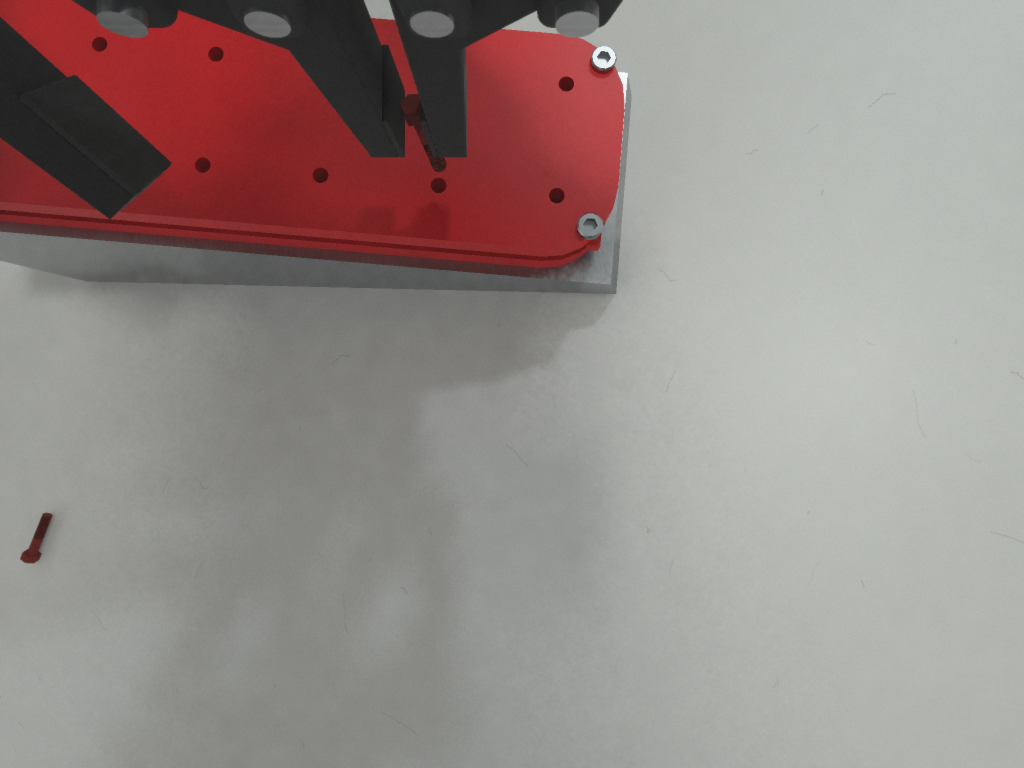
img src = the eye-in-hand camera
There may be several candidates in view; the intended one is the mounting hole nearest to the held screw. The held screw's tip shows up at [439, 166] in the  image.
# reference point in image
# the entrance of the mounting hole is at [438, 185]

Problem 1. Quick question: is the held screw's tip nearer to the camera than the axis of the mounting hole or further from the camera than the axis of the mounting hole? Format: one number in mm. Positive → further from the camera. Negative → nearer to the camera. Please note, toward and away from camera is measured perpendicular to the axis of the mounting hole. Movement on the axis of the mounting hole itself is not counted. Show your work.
Tip at [439, 166], mounting hole at [438, 185]
Gap along the axis ≈ 8.1 mm
Pushed straight in, it lands at [444, 182]
Its miss has a component of 1.4 px further from the camera
Scale that way ≈ 4.56 px/mm
Offset = 1.4 / 4.56 = 0.3 mm
Answer: 0.3
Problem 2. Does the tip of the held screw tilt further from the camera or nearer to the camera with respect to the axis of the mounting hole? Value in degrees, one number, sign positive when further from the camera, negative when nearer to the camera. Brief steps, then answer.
If it were straight, the held screw would be seen about 24° from end-on
It's seen about 40° from end-on
Its rear end leans 40 - 24 = 16° further from the camera, so its tip points nearer to the camera
Answer: -16
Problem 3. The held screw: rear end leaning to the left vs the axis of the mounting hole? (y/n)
Yes
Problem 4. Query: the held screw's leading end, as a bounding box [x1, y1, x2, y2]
[432, 160, 447, 172]
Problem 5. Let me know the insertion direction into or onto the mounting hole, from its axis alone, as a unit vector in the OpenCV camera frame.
[0.00, 0.06, 1.00]
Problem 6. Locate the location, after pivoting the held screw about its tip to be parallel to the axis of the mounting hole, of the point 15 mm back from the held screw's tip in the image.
[429, 130]
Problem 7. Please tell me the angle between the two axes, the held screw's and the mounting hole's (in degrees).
16°
